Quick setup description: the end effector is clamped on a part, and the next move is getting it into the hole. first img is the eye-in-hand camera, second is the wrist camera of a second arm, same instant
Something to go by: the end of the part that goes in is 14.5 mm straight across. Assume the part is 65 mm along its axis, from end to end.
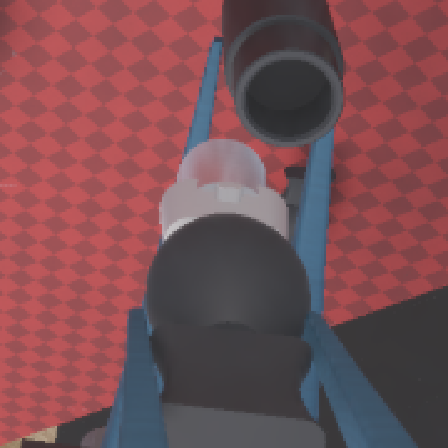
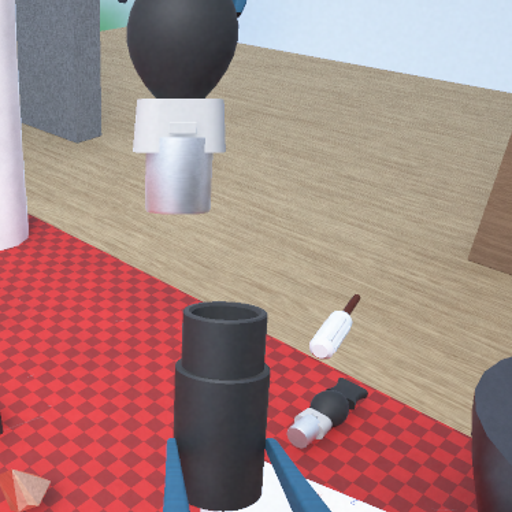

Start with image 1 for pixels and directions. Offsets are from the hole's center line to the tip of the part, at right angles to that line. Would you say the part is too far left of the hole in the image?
Yes

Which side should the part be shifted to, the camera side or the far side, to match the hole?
The camera side, 2 mm.

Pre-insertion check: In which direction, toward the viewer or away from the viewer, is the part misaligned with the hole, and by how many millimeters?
Away from the viewer, 2 mm

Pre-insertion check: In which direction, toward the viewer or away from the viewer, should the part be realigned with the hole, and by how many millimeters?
Toward the viewer, 2 mm
